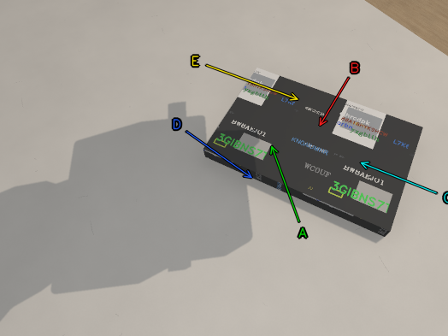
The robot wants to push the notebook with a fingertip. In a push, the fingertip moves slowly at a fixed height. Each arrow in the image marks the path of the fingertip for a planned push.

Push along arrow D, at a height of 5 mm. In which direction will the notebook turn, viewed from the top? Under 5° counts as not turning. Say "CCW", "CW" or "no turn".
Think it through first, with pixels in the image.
The push goes from [186, 131] to [251, 177].
In the image, it goes mostly right.
The center of mass is at [313, 142].
The push's line passes below the center of mass.
Pushing right, below the center of mass, turns it counterclockwise.
Answer: CCW
